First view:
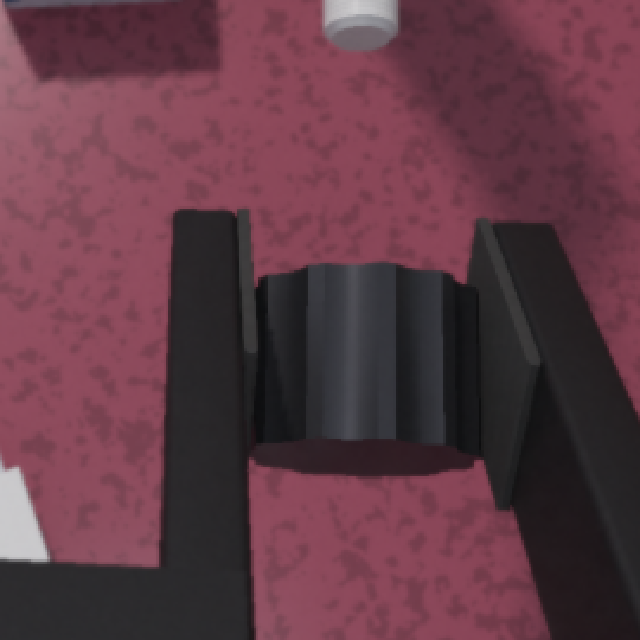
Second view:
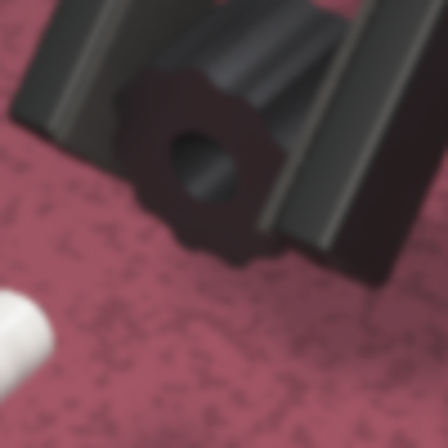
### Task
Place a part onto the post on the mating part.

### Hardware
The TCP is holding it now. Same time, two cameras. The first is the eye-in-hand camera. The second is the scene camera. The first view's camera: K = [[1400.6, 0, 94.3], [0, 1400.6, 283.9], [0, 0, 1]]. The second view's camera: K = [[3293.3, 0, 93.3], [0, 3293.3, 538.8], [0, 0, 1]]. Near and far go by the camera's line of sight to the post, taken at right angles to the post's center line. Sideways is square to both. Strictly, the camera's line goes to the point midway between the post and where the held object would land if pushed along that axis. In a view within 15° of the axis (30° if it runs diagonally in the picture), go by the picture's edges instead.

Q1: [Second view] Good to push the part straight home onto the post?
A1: Yes. It's lined up and straight, so guide it straight on.
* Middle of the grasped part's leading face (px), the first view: (359, 295)
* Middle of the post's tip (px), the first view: (360, 38)
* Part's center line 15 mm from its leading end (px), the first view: (359, 458)
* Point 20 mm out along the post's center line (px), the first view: (360, 235)
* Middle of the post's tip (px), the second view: (24, 323)
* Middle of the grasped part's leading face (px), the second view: (204, 168)
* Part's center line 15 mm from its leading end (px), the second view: (299, 84)
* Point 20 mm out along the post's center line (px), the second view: (165, 201)
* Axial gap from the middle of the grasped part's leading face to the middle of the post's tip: 25.8 mm
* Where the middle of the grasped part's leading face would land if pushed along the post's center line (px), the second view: (25, 324)
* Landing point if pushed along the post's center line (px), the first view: (360, 39)
